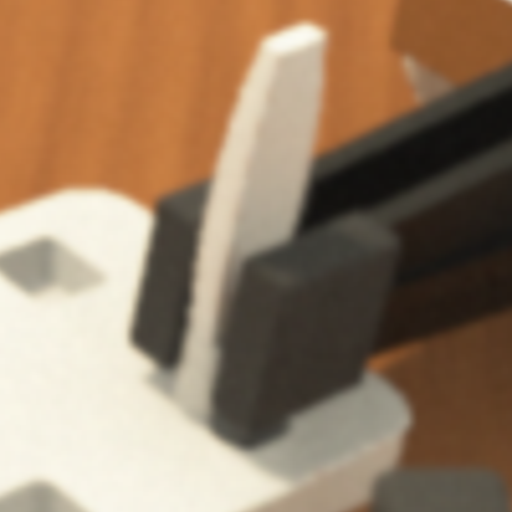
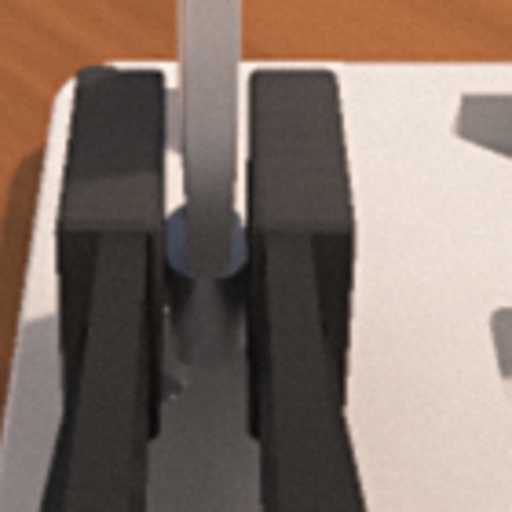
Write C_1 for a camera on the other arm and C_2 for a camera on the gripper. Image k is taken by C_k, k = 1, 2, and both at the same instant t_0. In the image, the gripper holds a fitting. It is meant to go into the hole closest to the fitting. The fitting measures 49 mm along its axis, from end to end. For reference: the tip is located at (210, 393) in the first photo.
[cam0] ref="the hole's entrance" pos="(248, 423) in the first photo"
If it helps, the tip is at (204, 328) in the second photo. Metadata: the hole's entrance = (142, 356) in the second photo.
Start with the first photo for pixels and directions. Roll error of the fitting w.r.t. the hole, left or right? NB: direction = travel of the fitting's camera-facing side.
Right

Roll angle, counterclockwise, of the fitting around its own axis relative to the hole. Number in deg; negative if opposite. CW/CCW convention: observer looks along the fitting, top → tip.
3.7

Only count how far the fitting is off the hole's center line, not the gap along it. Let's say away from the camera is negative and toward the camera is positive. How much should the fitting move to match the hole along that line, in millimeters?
+1.8 mm

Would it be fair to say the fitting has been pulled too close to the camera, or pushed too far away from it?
pushed

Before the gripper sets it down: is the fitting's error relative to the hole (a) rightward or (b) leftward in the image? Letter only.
b

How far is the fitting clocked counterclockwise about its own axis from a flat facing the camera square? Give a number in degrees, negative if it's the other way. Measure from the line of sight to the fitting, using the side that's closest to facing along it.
-33.1

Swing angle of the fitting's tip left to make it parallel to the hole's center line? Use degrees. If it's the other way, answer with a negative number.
0.0

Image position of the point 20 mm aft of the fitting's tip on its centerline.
(242, 256)

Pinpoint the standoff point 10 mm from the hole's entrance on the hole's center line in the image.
(265, 356)

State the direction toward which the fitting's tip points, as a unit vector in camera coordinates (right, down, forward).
[-0.14, 0.85, 0.51]

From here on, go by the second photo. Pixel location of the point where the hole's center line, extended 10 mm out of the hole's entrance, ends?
(141, 265)

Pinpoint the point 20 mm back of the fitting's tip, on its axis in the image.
(206, 139)

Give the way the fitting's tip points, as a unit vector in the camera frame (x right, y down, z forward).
[-0.01, 0.89, 0.45]

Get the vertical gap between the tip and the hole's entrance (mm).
1.6

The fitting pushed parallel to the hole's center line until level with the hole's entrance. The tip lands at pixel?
(204, 342)

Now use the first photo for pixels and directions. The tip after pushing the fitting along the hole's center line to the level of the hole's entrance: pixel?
(207, 404)
